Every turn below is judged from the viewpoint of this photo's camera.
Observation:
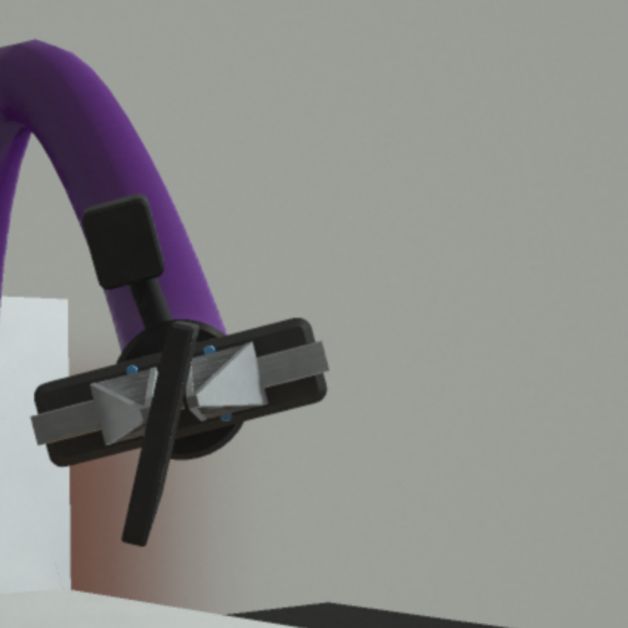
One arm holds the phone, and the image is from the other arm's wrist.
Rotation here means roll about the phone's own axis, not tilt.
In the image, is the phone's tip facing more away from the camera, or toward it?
toward

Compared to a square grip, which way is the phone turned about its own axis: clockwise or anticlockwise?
clockwise

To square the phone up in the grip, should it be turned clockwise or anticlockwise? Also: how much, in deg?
anticlockwise, 27 degrees
